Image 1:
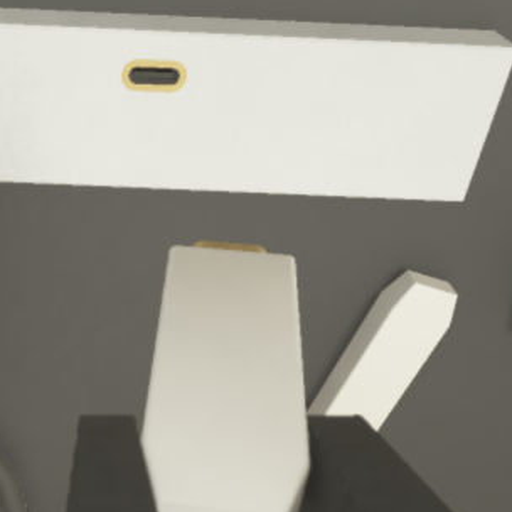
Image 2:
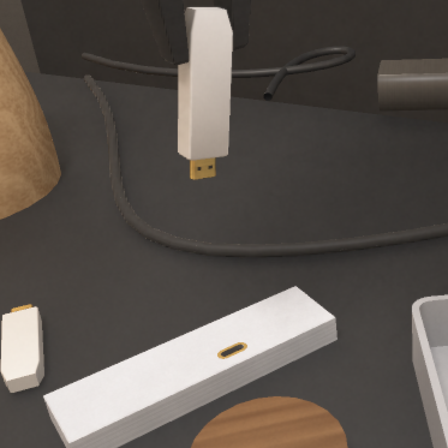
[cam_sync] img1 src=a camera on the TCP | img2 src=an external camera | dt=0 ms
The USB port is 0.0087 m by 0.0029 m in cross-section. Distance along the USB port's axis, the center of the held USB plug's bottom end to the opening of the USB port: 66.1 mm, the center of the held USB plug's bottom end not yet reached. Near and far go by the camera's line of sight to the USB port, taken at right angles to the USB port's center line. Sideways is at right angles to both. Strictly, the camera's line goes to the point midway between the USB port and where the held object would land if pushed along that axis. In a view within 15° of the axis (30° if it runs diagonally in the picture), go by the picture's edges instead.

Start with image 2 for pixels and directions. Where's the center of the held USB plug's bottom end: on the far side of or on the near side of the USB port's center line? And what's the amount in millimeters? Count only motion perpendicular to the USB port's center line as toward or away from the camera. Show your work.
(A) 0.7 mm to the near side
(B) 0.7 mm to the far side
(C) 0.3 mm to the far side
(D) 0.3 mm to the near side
Image 2: tip at [202, 177], USB port at [232, 350]
Image 1: tip at [228, 252], USB port at [154, 75]
Let g be the gap along the axis, d the offset away from image 2's camera, and s the offset to the right in image 2
s ≈ -0.1 mm
In image 2 it looks 52.0 mm out along the axis: 0.79 g + 0.61 d = 52.0
In image 1 it looks 0.6 mm across the axis (right is positive): -0.78 d - 0.62 s = 0.6
Solving: g = 66.4 mm, d = -0.7 mm
Answer: A

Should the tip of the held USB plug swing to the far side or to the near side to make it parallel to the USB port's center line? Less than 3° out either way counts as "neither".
far side

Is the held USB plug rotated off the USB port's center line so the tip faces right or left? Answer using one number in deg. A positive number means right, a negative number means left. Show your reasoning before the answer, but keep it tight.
Tip at [202, 177]
30 mm back along its center line: [204, 77]
If it were straight, that would be at [185, 80]
The difference has a component of 19.4 px right
At about 3.6 px/mm, that's 19.4 / 3.6 = 5.4 mm
Its tail end leans asin(5.4 / 30) = 10° that way, so its tip points left
Answer: -10
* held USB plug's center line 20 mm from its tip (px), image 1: [224, 342]
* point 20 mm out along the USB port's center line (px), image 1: [170, 117]
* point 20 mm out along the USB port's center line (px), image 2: [224, 302]
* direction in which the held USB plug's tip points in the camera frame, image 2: [-0.09, 0.92, 0.38]
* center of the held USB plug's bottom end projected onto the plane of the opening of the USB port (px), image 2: [232, 351]
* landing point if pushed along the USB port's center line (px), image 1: [156, 72]
